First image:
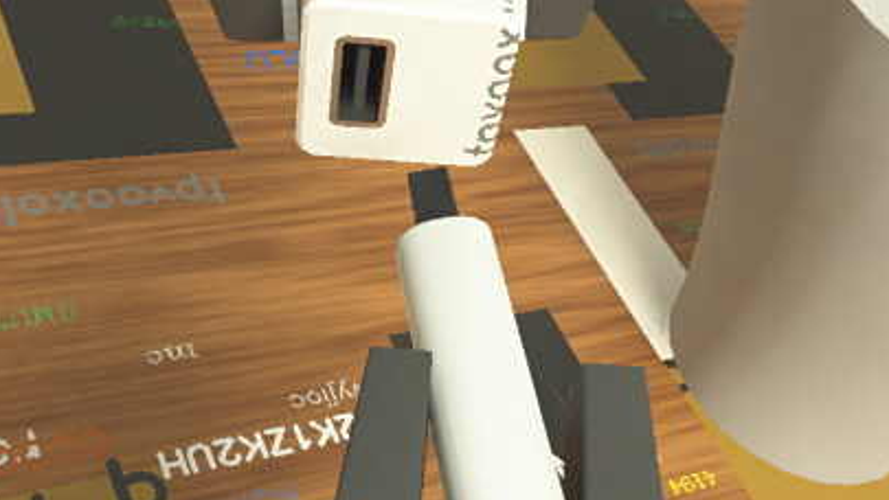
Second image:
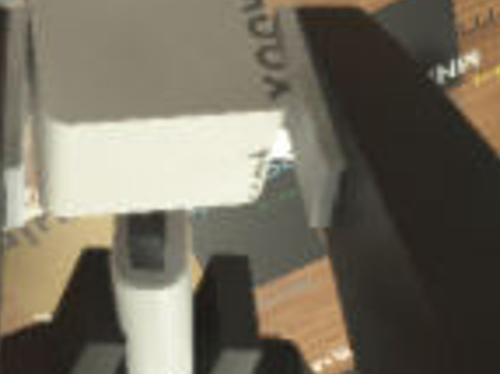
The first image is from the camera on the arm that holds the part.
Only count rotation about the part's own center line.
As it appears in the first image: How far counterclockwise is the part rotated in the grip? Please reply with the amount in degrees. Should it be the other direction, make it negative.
7
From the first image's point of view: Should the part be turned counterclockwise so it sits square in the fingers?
No
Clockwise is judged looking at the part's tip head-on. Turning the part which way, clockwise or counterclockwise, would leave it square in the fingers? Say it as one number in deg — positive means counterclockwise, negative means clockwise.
7
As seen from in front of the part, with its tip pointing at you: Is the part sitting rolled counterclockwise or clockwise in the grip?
Clockwise
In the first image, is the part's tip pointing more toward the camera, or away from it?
Away
